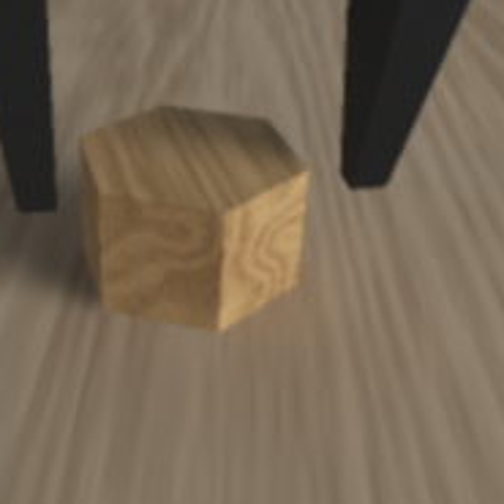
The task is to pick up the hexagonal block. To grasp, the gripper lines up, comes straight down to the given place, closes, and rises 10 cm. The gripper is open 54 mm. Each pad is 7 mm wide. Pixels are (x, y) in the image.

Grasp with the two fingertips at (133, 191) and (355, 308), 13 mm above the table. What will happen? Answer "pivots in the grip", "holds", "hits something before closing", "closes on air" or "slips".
hits something before closing
